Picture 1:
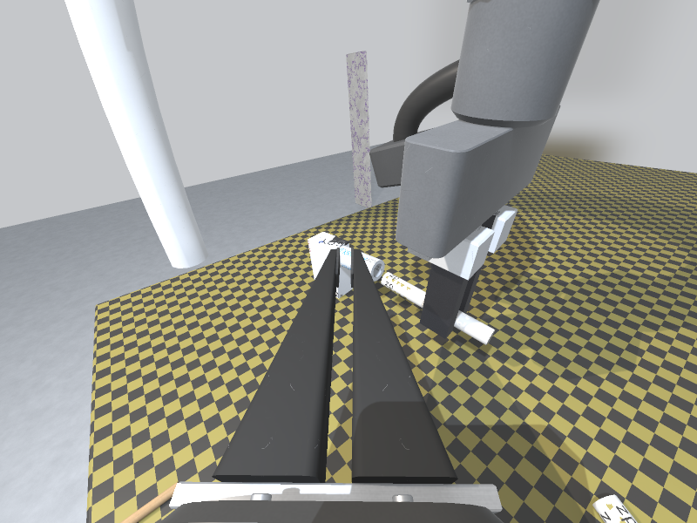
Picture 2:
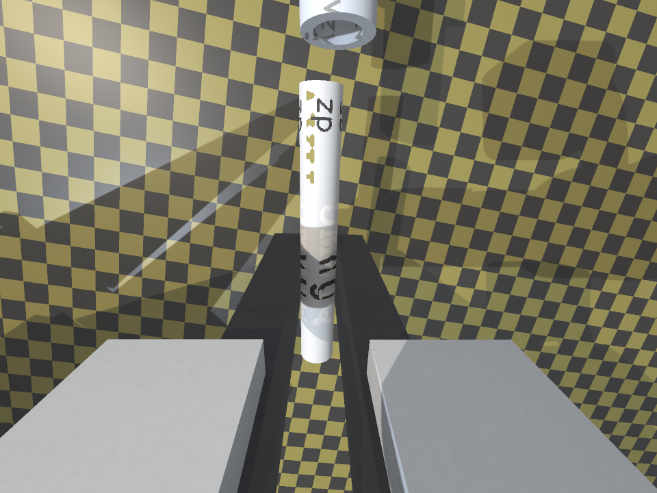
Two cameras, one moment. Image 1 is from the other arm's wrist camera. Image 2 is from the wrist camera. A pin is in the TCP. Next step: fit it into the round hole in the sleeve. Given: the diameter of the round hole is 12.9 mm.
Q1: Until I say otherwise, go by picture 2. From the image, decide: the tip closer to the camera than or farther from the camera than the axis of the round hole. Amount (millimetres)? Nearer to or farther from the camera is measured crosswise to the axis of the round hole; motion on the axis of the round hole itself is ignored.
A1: Farther, 0.7 mm
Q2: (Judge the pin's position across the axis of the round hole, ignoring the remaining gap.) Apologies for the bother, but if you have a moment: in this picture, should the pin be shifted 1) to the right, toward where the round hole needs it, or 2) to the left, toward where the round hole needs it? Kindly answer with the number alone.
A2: 1
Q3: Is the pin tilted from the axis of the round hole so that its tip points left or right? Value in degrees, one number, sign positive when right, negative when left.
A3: 1
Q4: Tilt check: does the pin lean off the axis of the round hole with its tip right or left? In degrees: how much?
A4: Right, 1°
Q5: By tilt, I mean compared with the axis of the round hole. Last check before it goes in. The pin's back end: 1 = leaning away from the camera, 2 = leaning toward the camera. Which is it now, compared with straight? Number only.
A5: 1
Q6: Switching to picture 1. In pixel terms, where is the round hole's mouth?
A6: (377, 270)
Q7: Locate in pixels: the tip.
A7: (385, 278)
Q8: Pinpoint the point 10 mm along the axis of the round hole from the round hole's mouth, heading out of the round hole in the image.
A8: (387, 274)
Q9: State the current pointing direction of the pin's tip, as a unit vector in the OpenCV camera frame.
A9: [-0.73, -0.42, 0.55]
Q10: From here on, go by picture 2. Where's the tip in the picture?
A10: (321, 84)
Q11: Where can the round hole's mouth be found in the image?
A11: (337, 33)
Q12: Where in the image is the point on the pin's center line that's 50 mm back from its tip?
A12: (318, 257)
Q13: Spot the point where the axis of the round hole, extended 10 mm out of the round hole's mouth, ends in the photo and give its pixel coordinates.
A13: (337, 77)
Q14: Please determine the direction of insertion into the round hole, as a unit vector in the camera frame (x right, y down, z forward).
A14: [0.01, -0.97, -0.25]
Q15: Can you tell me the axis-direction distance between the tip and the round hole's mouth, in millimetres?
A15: 11.7 mm
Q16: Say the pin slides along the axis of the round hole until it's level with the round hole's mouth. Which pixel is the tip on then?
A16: (321, 34)
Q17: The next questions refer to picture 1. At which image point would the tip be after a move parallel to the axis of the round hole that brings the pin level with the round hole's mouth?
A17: (374, 273)
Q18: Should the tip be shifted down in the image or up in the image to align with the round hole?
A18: Up
